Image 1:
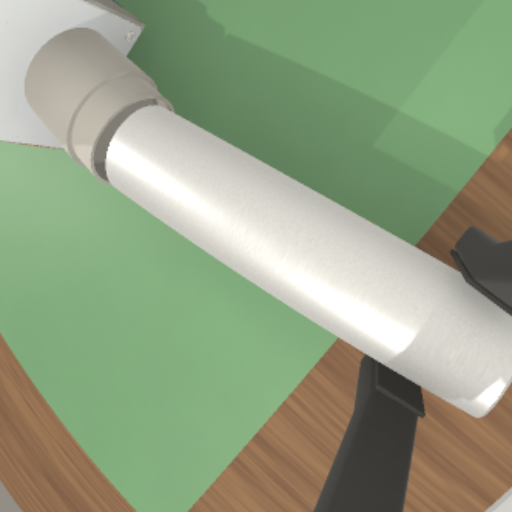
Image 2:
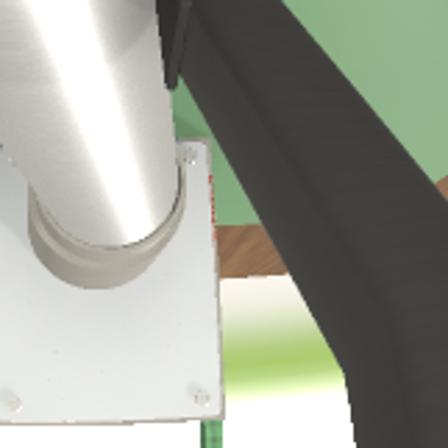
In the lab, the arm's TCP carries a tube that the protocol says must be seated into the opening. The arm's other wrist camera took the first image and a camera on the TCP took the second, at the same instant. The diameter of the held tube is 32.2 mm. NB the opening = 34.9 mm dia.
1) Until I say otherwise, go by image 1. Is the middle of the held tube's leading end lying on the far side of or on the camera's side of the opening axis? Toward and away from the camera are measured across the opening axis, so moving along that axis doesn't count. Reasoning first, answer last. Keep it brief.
Image 1: leading end at (141, 149), opening at (134, 141)
Image 2: leading end at (110, 181), opening at (111, 180)
Let g be the gap along the axis, d the offset away from image 1's camera, and s the offset downward in image 1
s ≈ 0.0 mm
In image 1 it looks 3.6 mm out along the axis: 0.79 g + 0.62 d = 3.6
In image 2 it looks -0.4 mm out along the axis: 0.26 g + 0.96 d - 0.04 s = -0.4
Solving: g = 6.2 mm, d = -2.1 mm
Final answer: Camera's side
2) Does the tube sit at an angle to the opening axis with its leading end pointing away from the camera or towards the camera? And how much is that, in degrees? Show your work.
If it were straight, the tube would be seen about 53° from end-on
It's seen about 50° from end-on
Its rear end leans 53 - 50 = 3° towards the camera, so its leading end points away from the camera
Final answer: Away, 3°
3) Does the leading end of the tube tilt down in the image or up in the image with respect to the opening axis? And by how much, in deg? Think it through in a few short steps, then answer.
Leading end at (141, 149)
50 mm back along its center line: (251, 217)
If it were straight, that would be at (237, 240)
The difference has a component of 26.6 px up in the image
At about 3.31 px/mm, that's 26.6 / 3.31 = 8.0 mm
Its rear end leans asin(8.0 / 50) = 9° that way, so its leading end points down in the image
Final answer: Down, 9°
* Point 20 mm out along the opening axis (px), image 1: (167, 174)
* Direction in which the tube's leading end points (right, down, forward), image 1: [-0.85, -0.48, 0.20]
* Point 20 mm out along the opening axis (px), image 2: (118, 158)
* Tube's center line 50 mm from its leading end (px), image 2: (86, 116)
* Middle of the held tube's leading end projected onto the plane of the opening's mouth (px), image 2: (108, 187)
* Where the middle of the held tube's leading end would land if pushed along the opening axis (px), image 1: (132, 139)
